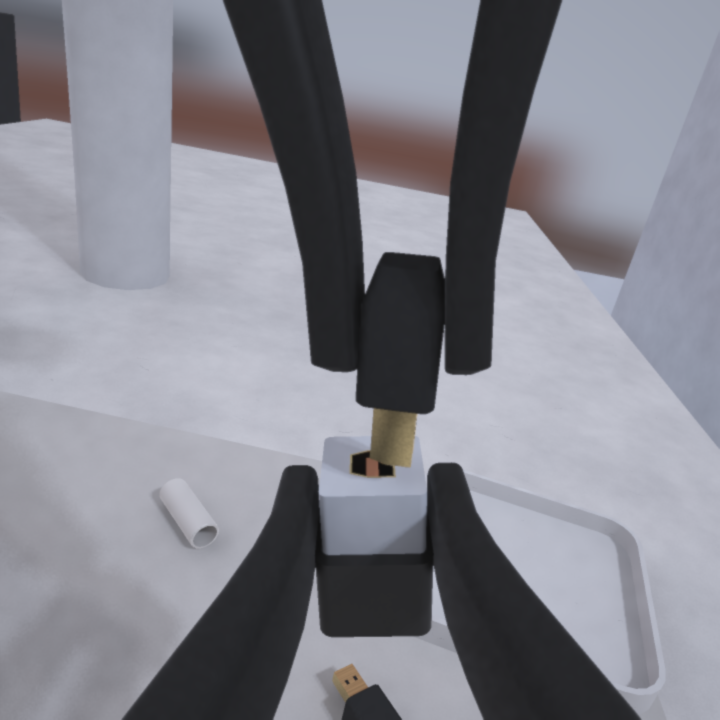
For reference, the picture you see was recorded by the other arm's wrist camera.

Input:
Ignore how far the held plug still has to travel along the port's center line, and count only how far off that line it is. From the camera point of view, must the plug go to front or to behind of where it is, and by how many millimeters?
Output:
To behind, 4.4 mm

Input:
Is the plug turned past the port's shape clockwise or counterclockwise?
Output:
clockwise

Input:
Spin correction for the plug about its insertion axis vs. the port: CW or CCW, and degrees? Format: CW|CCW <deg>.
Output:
CCW 9

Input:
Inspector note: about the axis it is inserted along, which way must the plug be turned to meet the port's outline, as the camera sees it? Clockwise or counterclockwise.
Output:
counterclockwise

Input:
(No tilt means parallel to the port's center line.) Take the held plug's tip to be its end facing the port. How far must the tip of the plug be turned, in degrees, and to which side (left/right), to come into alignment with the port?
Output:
5 degrees, right

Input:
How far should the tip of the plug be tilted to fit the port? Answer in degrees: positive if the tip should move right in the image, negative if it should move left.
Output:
+5°

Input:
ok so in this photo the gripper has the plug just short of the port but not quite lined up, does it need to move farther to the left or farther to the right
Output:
farther to the left
